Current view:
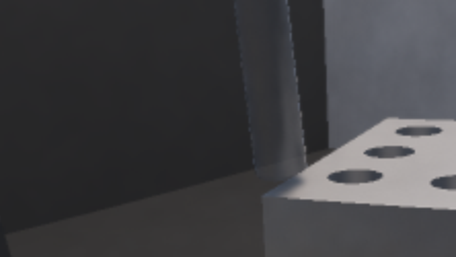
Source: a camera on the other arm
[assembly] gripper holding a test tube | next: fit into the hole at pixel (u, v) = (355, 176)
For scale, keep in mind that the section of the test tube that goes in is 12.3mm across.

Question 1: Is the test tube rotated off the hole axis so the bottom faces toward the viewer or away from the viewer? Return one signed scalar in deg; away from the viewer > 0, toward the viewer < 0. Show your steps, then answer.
If it were straight, the test tube would be seen about 76° from end-on
It's seen about 73° from end-on
Its back end leans 76 - 73 = 3° toward the viewer, so its bottom points away from the viewer
Answer: 3
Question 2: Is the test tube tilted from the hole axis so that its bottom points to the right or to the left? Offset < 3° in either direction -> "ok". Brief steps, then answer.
Bottom at [281, 174]
30 mm back along its center line: [266, 50]
If it were straight, that would be at [276, 49]
The difference has a component of 9.6 px to the left
At about 4.3 px/mm, that's 9.6 / 4.3 = 2.2 mm
Its back end leans asin(2.2 / 30) = 4° that way, so its bottom points to the right
Answer: right
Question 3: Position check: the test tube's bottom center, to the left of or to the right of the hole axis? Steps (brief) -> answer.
Bottom at [281, 174], hole at [355, 176]
Gap along the axis ≈ 1.6 mm
Pushed straight in, it lands at [282, 180]
Its miss has a component of 73.3 px to the left
Scale that way ≈ 4.2 px/mm
Offset = 73.3 / 4.2 = 17.5 mm
Answer: left
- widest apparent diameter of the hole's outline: 56 px
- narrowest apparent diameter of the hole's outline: 14 px
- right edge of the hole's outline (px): [383, 175]
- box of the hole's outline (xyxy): [327, 169, 383, 183]
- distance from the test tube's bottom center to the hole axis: 17.5 mm
